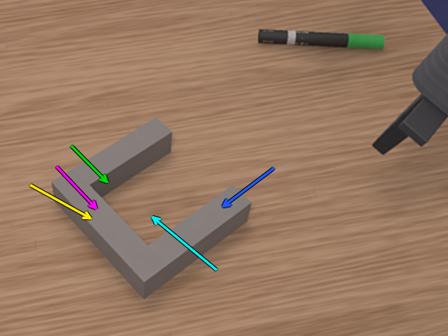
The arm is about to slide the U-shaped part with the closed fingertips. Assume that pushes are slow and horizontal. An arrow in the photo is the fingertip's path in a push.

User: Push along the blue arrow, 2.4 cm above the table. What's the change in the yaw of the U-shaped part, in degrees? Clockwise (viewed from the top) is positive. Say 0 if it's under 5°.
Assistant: 8

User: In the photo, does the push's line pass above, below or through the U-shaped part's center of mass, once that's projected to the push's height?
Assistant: Below it

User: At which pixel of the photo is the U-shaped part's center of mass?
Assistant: (139, 209)

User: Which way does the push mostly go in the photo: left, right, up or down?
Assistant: left

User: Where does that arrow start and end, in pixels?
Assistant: From (273, 168) to (223, 206)
